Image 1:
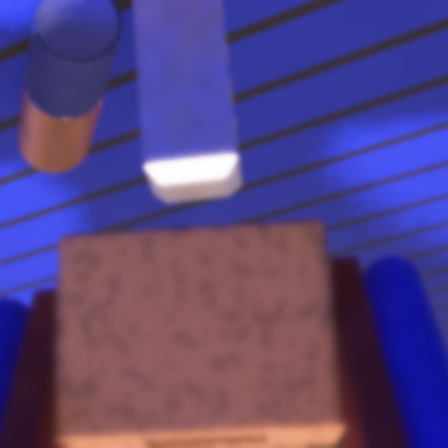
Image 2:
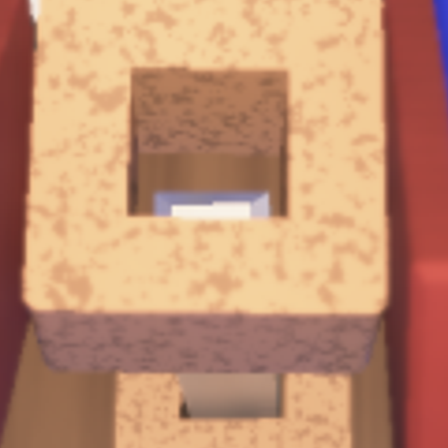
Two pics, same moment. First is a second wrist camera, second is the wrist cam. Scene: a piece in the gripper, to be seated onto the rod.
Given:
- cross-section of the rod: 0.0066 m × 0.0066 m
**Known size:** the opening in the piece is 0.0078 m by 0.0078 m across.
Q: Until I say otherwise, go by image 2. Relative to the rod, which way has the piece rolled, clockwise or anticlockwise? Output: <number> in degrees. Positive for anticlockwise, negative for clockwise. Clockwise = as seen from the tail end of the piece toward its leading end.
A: 0

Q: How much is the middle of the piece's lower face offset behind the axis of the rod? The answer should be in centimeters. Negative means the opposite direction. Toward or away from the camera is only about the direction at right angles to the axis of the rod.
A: 0.00

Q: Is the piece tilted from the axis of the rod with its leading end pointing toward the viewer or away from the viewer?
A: Toward

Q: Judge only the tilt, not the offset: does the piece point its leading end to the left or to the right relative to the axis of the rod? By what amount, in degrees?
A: Left, 3°

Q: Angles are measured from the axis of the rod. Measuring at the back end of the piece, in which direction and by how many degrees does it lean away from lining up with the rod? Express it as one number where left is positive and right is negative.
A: -3°

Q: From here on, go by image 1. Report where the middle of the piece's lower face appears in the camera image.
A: [199, 253]

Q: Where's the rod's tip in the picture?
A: [195, 189]

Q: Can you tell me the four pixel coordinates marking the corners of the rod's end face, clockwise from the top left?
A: [160, 182], [224, 175], [228, 195], [167, 202]

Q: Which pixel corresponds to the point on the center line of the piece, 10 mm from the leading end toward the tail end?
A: [206, 411]

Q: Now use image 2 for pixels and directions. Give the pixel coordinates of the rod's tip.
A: [210, 243]

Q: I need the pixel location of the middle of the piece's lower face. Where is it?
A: [208, 220]

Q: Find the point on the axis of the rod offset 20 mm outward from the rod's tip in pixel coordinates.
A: [189, 129]

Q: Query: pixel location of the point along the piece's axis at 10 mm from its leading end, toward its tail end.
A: [208, 154]

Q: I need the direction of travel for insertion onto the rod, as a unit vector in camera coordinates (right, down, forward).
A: [0.02, 0.32, 0.95]

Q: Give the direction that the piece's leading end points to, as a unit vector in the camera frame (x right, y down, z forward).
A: [-0.03, 0.37, 0.93]

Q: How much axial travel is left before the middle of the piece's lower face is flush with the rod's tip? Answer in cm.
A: 0.45 cm

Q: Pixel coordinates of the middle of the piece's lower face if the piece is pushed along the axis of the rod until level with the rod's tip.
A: [212, 242]

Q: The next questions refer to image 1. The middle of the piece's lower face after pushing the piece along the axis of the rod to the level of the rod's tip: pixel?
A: [193, 189]
